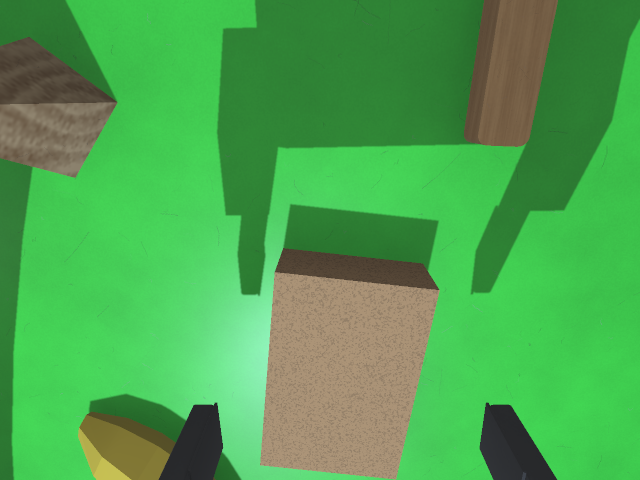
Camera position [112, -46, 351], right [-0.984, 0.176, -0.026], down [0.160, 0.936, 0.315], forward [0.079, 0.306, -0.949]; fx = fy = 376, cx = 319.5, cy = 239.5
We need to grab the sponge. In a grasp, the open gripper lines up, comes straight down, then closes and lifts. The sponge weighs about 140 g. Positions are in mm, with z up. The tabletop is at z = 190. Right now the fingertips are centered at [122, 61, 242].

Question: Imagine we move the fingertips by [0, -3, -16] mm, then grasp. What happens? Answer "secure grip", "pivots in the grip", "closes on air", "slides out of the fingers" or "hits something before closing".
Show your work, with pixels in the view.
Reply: Open fingertips: [229, 388] and [466, 388]
Their height above the table: 36 mm
Way in: clear.
Between the pads: nothing. They close 9 mm short of it.
Answer: closes on air

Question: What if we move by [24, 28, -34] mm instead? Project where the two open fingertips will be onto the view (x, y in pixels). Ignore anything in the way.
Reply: [207, 421] and [406, 421]
